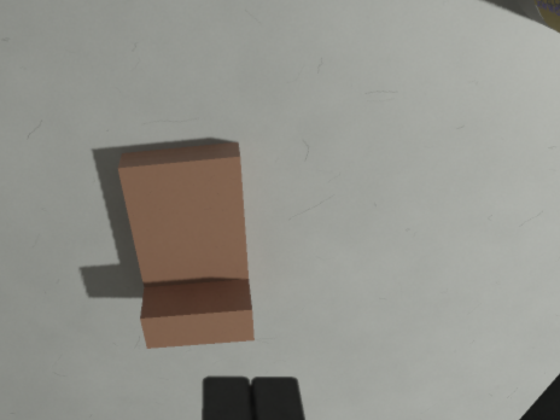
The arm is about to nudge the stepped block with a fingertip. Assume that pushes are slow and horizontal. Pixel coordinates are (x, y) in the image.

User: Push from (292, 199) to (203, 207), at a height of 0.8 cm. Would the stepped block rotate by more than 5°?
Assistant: Yes
